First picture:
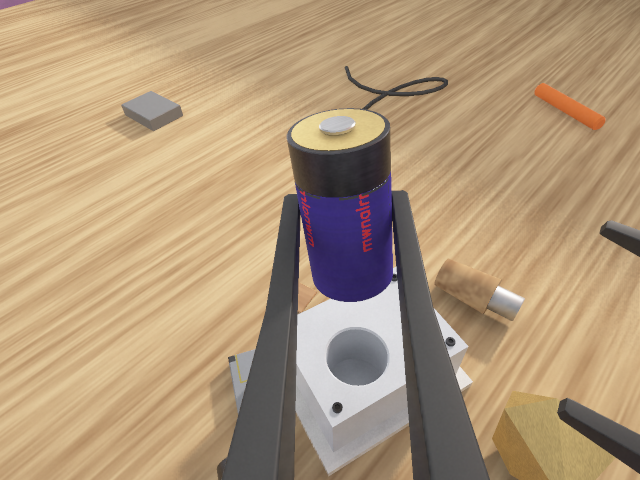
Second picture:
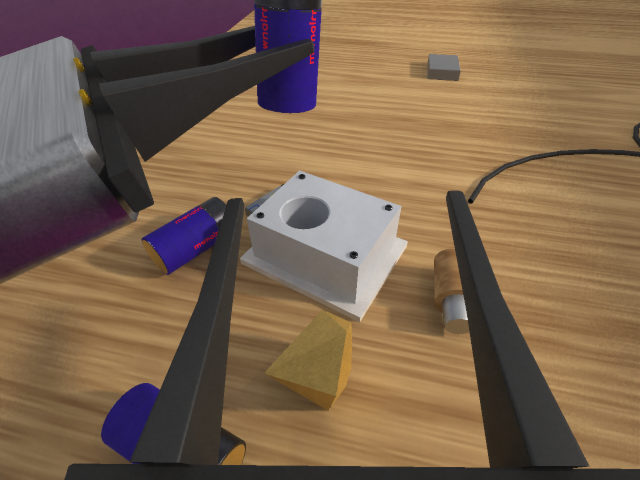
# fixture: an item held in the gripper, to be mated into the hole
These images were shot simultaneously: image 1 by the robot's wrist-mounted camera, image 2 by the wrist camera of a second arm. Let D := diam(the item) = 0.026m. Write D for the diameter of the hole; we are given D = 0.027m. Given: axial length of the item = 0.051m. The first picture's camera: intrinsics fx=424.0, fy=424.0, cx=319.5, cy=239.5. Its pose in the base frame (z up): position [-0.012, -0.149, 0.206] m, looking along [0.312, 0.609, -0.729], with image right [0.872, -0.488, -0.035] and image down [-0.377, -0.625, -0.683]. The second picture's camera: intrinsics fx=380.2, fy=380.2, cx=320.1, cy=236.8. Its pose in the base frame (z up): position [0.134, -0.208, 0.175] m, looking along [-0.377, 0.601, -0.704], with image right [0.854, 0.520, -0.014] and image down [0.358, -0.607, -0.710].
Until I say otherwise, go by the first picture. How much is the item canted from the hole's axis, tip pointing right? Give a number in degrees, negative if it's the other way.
6

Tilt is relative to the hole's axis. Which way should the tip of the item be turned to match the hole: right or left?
Left

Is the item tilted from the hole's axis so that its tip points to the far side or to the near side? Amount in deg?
Near side, 7°

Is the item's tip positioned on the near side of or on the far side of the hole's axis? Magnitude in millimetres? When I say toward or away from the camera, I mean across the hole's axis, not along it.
Near side, 5 mm

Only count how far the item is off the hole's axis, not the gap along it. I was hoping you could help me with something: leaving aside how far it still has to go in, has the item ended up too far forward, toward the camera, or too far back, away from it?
forward
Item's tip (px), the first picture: [352, 273]
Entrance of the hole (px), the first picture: [356, 355]
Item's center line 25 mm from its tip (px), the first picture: [345, 209]
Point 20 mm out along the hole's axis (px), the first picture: [358, 331]
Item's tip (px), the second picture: [287, 104]
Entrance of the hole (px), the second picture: [304, 211]
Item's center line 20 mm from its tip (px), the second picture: [287, 55]
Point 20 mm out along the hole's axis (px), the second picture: [303, 182]
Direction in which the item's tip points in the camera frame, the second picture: [-0.06, 0.80, 0.59]
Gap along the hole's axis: 63 mm
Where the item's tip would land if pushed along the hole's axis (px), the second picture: [295, 210]
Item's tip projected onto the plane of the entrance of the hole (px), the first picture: [349, 364]

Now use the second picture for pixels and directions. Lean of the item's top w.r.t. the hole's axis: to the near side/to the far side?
Far side

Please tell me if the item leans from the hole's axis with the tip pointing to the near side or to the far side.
Near side
